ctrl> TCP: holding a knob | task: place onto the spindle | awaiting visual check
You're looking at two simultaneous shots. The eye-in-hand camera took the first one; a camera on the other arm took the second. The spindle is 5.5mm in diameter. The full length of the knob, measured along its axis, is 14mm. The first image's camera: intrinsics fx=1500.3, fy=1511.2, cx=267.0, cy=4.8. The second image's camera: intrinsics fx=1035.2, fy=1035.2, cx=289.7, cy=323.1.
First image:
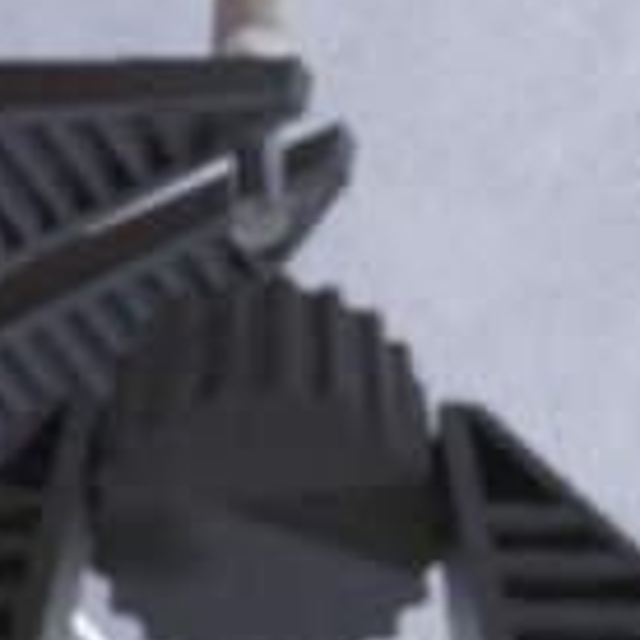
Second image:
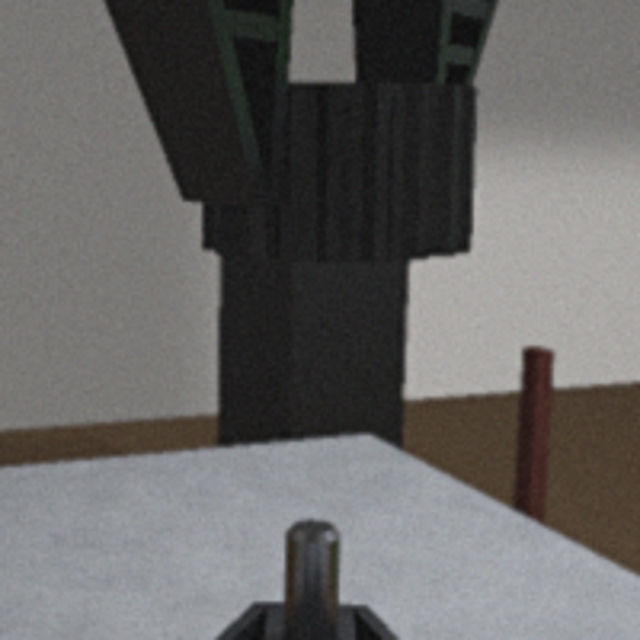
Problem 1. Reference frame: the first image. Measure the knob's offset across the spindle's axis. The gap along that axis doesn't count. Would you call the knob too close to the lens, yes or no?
No
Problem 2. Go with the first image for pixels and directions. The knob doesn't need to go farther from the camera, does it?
No, it doesn't.
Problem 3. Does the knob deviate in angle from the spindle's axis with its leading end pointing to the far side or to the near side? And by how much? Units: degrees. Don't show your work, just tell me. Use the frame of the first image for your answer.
0°
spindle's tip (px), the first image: x=259, y=226
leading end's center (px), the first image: x=267, y=414
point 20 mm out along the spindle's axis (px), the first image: x=264, y=344
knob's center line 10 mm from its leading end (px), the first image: x=265, y=498
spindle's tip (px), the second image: x=313, y=526
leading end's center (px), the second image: x=335, y=247
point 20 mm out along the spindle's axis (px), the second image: x=318, y=322
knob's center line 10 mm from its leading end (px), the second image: x=337, y=137
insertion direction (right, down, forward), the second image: [-0.02, 0.99, 0.15]
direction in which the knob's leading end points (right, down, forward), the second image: [0.00, 0.98, 0.18]
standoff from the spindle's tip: 27.2 mm
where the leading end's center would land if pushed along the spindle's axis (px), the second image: x=327, y=529
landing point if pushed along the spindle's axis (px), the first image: x=260, y=241
